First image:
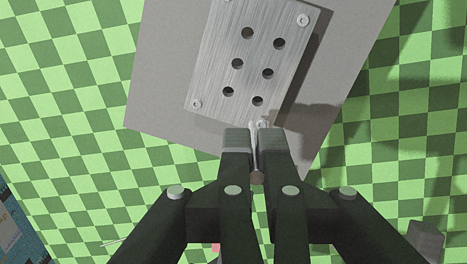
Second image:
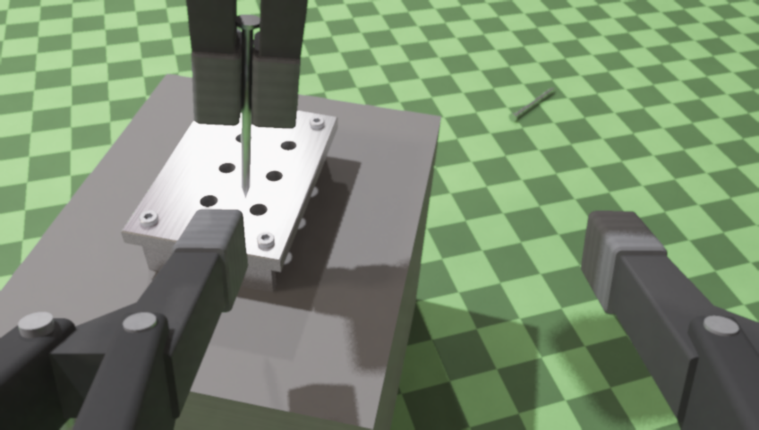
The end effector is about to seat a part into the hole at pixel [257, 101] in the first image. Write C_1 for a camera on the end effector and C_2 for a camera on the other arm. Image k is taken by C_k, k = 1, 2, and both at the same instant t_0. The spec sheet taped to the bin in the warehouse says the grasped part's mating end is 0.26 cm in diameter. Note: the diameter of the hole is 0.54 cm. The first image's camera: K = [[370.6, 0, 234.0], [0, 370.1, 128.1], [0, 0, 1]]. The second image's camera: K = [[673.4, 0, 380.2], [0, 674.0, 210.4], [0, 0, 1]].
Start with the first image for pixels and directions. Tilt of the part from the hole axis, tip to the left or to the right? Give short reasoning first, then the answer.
Tip at (250,120)
30 mm back along its center line: (253,151)
If it were straight, that would be at (245,158)
The difference has a component of 7.1 px to the right
At about 2.67 px/mm, that's 7.1 / 2.67 = 2.7 mm
Its back end leans asin(2.7 / 30) = 5° that way, so its tip points to the left
Answer: Left

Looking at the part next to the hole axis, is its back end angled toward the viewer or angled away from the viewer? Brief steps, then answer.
If it were straight, the part would be seen about 28° from end-on
It's seen about 23° from end-on
Its back end leans 28 - 23 = 5° toward the viewer, so its tip points away from the viewer
Answer: Toward

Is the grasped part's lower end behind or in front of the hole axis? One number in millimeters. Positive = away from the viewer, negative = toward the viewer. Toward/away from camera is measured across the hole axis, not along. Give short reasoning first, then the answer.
The first image: tip at (250,120), hole at (257,101)
The second image: tip at (245,198), hole at (258,209)
Let g be the gap along the axis, d the offset away from the first image's camera, and s the offset to the right in the first image
s ≈ -2.0 mm
In the first image it looks 9.0 mm out along the axis: 0.43 g + 0.9 d + 0.01 s = 9.0
In the second image it looks 3.2 mm out along the axis: 0.71 g - 0.69 d - 0.13 s = 3.2
Solving: g = 9.5 mm, d = 5.5 mm
Answer: 5.5
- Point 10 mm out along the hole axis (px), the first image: (256,111)
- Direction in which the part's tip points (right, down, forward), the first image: [0.00, -0.41, 0.91]
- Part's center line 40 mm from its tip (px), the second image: (247,56)
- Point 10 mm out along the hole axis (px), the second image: (255,182)
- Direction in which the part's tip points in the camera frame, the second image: [-0.13, 0.77, 0.62]
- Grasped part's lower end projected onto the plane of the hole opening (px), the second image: (248,223)
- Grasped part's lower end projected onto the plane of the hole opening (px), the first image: (252,111)

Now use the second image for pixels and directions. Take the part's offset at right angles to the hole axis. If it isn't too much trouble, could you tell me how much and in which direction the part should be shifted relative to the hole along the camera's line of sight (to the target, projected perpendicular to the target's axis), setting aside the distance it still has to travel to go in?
5.0 mm away from the camera

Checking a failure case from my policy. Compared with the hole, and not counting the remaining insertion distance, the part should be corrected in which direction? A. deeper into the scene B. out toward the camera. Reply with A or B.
A
